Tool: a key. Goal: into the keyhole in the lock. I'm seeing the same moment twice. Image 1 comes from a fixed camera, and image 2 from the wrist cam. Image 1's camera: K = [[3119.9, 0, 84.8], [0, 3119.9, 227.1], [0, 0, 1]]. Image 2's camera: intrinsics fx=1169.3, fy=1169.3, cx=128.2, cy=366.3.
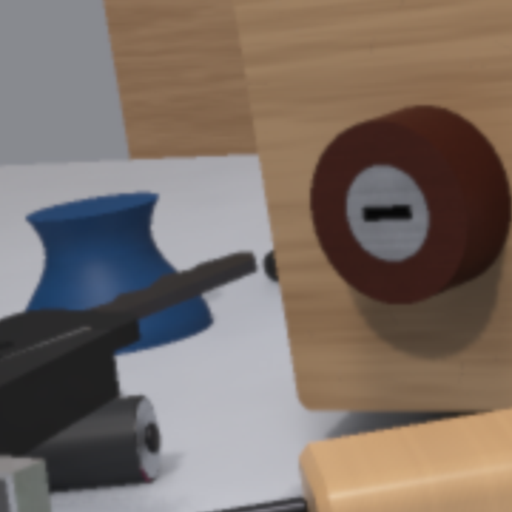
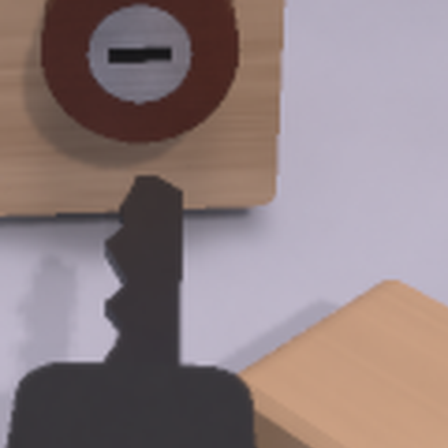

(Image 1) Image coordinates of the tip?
(246, 258)

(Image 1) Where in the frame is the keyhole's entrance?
(387, 213)

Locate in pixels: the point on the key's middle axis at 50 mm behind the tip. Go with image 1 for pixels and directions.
(6, 355)

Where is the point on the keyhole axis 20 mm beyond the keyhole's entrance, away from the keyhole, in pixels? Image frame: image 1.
(310, 242)

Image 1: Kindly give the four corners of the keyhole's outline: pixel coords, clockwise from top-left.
(361, 206), (410, 204), (413, 219), (364, 221)

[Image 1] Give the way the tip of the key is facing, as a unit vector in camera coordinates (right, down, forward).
[0.66, -0.24, 0.71]

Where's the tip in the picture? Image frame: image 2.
(147, 183)

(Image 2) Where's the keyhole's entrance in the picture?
(139, 55)

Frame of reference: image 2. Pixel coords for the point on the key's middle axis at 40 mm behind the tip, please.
(132, 423)

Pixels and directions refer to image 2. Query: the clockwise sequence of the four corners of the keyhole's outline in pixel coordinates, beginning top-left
(107, 48), (171, 46), (171, 61), (108, 63)

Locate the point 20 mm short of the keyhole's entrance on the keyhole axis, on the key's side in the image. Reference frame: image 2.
(141, 124)

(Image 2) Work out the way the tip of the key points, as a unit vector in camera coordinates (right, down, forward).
[0.04, -0.67, 0.74]

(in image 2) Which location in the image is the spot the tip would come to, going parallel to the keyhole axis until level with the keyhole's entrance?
(143, 47)

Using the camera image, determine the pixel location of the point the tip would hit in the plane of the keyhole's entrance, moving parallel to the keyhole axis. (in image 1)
(389, 205)

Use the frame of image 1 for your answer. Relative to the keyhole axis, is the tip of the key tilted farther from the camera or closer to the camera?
closer

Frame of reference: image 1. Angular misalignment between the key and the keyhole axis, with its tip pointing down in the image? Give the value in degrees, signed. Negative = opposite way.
-1

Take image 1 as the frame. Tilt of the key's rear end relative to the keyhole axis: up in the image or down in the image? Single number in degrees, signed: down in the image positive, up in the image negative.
1

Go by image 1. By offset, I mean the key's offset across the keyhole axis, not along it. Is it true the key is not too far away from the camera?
Yes

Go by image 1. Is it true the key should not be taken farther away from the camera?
No

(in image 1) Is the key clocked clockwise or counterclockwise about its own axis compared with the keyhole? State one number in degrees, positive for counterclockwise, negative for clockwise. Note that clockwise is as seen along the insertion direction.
-3
